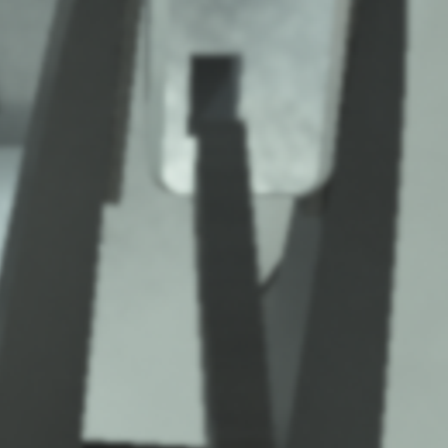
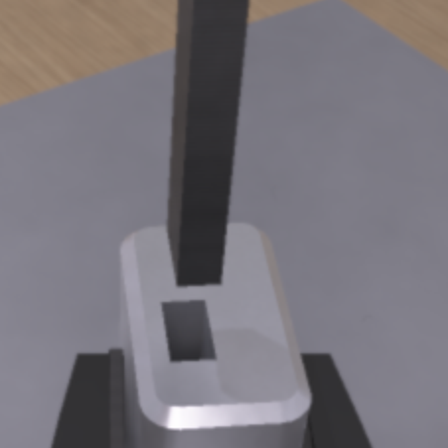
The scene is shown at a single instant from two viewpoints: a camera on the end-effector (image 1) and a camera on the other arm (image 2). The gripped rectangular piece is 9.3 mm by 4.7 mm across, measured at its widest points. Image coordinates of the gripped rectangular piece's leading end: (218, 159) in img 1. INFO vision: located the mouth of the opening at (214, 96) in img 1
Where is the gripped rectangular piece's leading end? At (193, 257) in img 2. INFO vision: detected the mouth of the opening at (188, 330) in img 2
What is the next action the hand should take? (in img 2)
It's lined up and straight, so push it straight in.
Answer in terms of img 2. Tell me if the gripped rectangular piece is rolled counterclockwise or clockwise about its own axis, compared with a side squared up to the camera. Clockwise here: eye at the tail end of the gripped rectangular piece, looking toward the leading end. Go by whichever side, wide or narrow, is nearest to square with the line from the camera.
counterclockwise
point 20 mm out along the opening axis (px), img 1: (222, 217)
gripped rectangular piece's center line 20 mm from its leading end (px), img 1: (227, 291)
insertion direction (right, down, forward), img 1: [0.01, -0.72, 0.69]
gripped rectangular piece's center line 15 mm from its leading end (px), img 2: (201, 140)
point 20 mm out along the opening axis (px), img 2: (198, 188)
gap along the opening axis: 10.9 mm
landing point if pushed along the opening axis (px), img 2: (188, 330)
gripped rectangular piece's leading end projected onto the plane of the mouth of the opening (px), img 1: (214, 96)
